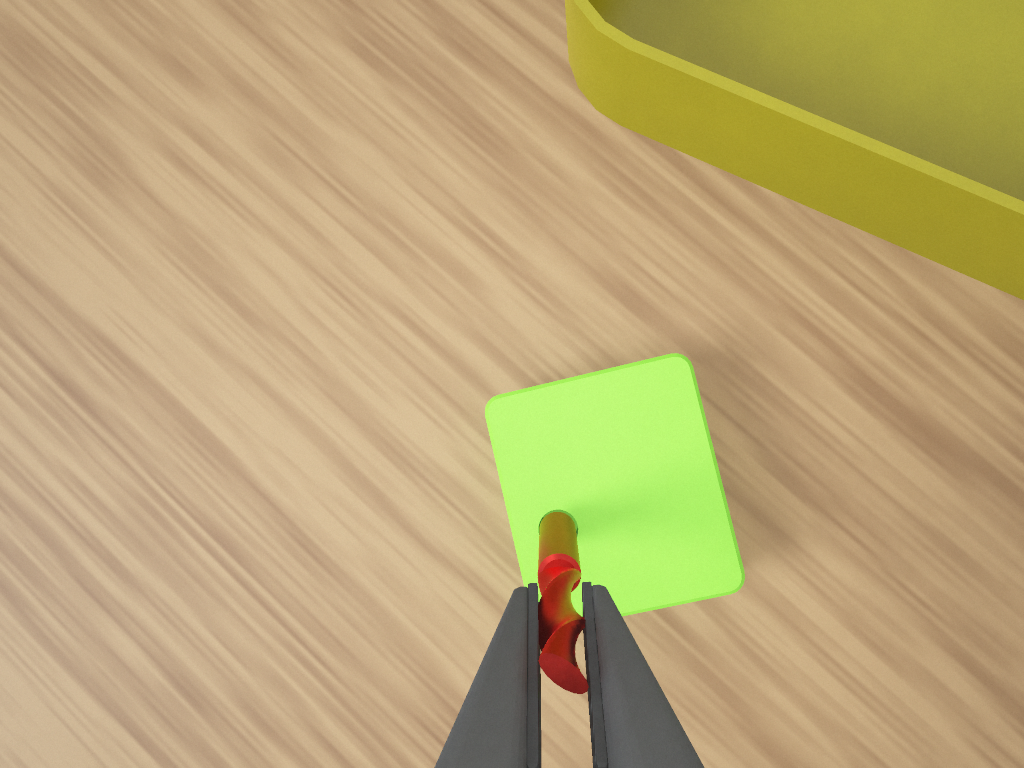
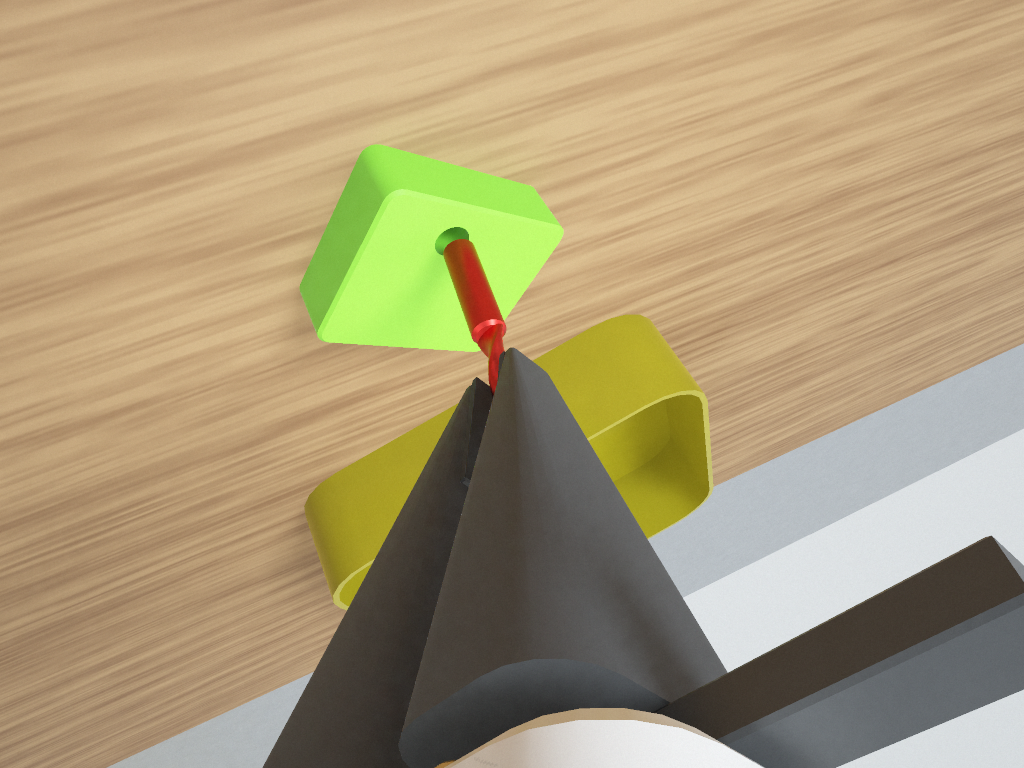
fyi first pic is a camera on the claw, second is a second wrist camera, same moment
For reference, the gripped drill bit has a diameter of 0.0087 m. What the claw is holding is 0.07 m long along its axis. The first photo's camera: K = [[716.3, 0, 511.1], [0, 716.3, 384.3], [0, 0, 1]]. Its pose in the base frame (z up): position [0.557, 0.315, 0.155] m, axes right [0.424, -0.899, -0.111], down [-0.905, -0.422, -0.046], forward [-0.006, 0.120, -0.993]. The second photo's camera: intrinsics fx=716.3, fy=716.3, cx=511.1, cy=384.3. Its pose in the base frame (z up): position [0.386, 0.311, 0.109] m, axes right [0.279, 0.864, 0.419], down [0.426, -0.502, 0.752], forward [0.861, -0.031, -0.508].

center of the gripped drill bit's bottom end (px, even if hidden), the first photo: [557, 528]
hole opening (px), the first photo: [558, 529]
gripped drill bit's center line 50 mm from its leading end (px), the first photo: [561, 615]
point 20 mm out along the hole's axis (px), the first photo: [553, 543]
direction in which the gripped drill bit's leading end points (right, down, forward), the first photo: [0.05, -0.10, 0.99]
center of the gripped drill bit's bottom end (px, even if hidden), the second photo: [458, 249]
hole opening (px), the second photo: [452, 241]
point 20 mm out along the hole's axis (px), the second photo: [482, 293]
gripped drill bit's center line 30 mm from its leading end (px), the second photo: [488, 331]
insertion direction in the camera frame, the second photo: [-0.42, -0.75, 0.51]
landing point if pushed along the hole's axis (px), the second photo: [454, 242]
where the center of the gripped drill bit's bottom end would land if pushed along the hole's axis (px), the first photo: [558, 526]
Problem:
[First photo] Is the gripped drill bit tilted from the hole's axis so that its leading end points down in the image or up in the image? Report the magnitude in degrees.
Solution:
up, 8°
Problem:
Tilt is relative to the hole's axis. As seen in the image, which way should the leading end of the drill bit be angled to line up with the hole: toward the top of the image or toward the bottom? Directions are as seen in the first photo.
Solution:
bottom
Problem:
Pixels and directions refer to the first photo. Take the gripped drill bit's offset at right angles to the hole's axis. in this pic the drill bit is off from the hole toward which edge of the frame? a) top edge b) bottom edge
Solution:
a
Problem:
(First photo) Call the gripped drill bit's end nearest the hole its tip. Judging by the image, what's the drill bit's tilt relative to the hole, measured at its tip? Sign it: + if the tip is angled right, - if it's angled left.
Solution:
-3°
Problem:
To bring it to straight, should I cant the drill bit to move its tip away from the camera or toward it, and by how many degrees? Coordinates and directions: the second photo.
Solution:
Tip toward the camera, 6°
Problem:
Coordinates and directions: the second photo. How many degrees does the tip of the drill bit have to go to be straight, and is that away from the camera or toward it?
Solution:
6°, toward the camera
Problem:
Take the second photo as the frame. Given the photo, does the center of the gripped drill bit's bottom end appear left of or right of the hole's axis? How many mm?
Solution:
right, 0.4 mm
